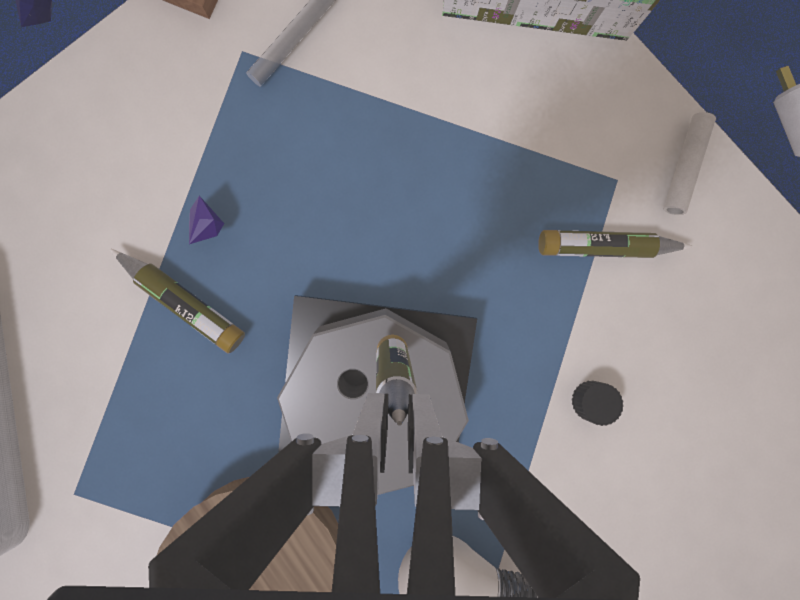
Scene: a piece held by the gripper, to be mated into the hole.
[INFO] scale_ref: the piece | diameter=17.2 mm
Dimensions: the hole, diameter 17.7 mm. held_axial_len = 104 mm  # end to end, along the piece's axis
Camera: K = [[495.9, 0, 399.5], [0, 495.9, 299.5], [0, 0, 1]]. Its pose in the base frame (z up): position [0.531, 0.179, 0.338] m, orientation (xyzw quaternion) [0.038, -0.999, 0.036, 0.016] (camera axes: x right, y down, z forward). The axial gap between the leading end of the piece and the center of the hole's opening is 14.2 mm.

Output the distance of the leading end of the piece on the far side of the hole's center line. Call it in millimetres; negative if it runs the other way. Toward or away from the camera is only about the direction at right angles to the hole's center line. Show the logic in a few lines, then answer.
Leading end at [392, 349], hole at [352, 384]
Gap along the axis ≈ 14.2 mm
Pushed straight in, it lands at [392, 343]
Its miss has a component of 46.4 px towards the camera
Scale that way ≈ 1.65 px/mm
Offset = 46.4 / 1.65 = 28.1 mm
Answer: -28.1

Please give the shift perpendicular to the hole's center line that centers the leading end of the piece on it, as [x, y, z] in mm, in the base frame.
[21.3, 25.5, -5.5]

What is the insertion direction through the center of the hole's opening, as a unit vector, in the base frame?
[-0.01, -0.20, -0.98]

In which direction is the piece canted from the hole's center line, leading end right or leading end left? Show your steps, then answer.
Leading end at [392, 349]
50 mm back along its center line: [394, 376]
If it were straight, that would be at [391, 374]
The difference has a component of 3.7 px right
At about 2.18 px/mm, that's 3.7 / 2.18 = 1.7 mm
Its rear end leans asin(1.7 / 50) = 2° that way, so its leading end points left
Answer: Left

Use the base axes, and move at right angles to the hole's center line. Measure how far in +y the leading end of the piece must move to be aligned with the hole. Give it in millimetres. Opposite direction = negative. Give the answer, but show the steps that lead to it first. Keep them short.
Move right ≈ -18.8 mm, along [-1.00, 0.09, -0.01]
Move away from the camera ≈ 28.0 mm, along [0.09, 0.97, -0.20]
y: -18.8 × 0.09 + 28.0 × 0.97 = 25.5 mm
Answer: 25.5

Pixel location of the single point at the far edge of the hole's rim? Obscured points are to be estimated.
[350, 398]

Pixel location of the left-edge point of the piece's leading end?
[378, 347]

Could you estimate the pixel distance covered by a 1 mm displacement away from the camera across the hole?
1.6

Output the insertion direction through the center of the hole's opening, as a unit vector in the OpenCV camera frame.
[-0.01, -0.13, 0.99]

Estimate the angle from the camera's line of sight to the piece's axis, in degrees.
14

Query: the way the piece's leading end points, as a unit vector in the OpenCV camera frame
[-0.04, -0.15, 0.99]
